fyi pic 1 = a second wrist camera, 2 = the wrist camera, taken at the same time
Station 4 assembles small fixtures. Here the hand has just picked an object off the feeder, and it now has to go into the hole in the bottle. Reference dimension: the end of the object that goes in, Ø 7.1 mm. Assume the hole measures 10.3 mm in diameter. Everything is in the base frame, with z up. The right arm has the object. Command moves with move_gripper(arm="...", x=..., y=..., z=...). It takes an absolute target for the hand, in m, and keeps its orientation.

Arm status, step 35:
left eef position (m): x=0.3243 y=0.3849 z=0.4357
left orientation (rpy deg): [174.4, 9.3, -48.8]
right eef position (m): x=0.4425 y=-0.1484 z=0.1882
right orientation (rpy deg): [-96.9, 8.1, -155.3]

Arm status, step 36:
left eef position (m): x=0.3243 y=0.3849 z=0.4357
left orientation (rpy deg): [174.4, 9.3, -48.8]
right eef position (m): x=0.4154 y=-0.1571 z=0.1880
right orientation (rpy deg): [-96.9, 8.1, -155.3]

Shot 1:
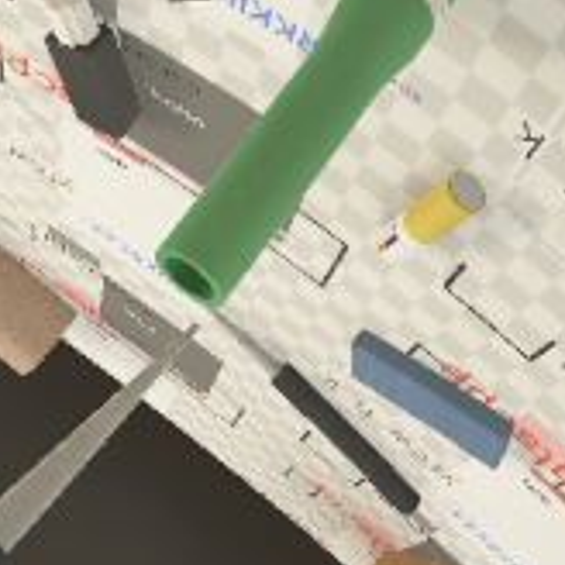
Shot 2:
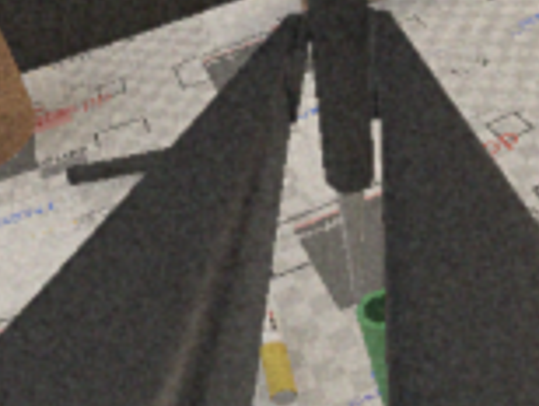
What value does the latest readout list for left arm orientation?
[174.4, 9.3, -48.8]
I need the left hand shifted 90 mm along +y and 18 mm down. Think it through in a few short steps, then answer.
Now at x=0.3243 y=0.3849 z=0.4357
Move by x=0.0000 y=0.0900 z=-0.0180
x: 0.3243 + 0.0000 = 0.3243
y: 0.3849 + 0.0900 = 0.4749
z: 0.4357 - 0.0180 = 0.4177
Final answer: move_gripper(arm="left", x=0.3243, y=0.4749, z=0.4177)
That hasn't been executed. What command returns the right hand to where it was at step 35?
move_gripper(arm="right", x=0.4425, y=-0.1484, z=0.1882)
